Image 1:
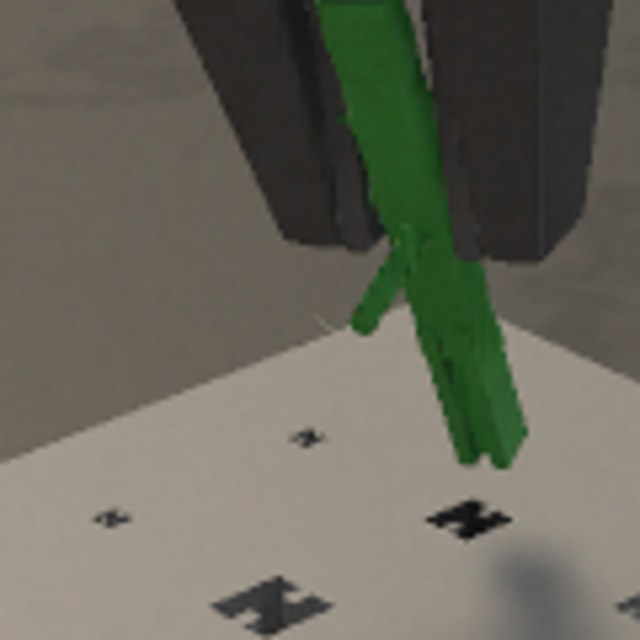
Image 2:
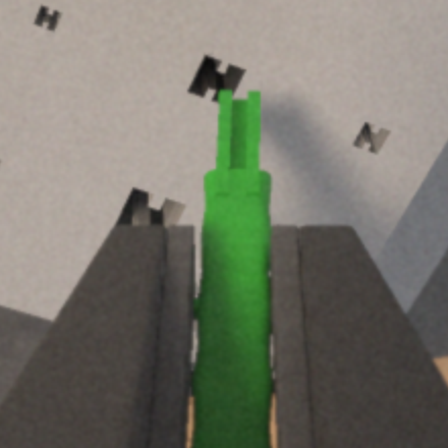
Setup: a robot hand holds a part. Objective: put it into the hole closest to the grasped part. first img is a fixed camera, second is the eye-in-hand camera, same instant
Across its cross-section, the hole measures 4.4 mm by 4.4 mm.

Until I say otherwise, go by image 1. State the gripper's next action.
Swing the part's tail end 12 degrees right and 13 degrees to the far side, pivoting on its leading end. Turn it 25 degrees clockwise, as seen from its tail end. Shift the part 1.9 mm left and 0.5 mm to the far side. Then slide it straight in.
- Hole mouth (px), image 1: [469, 519]
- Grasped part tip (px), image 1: [494, 450]
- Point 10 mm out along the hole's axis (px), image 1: [465, 393]
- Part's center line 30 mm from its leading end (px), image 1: [392, 111]
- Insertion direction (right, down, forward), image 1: [-0.01, 0.90, 0.43]
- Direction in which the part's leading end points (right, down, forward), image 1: [0.18, 0.76, 0.62]
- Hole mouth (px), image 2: [216, 80]
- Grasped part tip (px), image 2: [239, 104]
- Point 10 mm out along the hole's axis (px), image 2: [222, 130]
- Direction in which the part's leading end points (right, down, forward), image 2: [0.02, -0.66, 0.75]
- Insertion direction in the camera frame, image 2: [-0.08, -0.42, 0.90]
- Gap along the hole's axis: 5.7 mm
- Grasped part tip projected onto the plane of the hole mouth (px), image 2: [235, 77]
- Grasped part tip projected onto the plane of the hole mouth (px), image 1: [496, 522]
